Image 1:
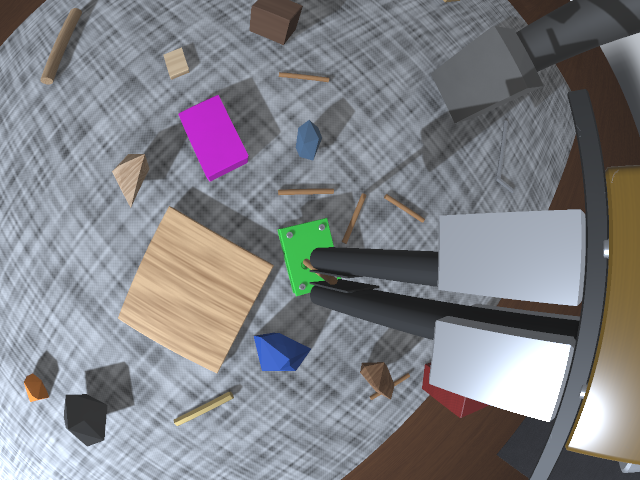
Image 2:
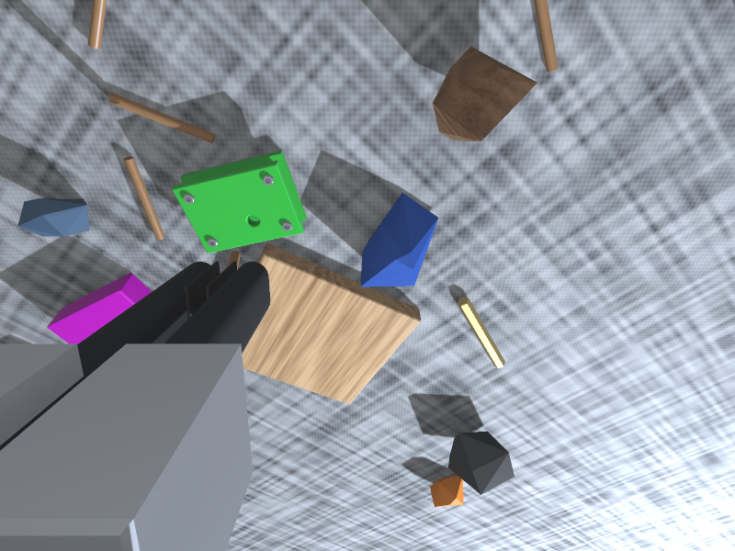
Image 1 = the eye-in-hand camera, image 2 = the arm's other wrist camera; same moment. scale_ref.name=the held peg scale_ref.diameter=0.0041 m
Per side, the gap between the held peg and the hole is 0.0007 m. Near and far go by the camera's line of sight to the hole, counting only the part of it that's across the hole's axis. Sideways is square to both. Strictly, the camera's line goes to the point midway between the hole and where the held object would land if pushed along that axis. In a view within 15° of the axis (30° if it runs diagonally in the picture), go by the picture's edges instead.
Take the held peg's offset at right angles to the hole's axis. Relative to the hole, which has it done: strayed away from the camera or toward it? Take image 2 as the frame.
away
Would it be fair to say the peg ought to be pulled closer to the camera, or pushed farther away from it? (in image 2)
pulled
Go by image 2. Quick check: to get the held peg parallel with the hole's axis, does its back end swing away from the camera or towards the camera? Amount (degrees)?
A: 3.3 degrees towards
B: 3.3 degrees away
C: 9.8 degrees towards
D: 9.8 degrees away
D
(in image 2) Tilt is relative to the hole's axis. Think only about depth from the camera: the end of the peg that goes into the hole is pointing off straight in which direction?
Away from the camera
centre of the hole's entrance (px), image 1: (305, 264)
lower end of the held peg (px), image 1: (306, 261)
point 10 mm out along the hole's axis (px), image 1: (308, 266)
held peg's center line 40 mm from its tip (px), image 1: (333, 281)
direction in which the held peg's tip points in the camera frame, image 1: [-0.36, -0.15, 0.92]
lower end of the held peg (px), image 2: (235, 255)
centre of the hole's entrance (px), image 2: (253, 221)
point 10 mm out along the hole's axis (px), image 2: (248, 233)
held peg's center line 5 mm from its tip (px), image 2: (233, 260)
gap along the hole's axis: 20.8 mm
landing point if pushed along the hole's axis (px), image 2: (246, 228)
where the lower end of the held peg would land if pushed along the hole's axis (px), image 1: (299, 259)
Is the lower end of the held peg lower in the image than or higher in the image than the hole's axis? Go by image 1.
higher
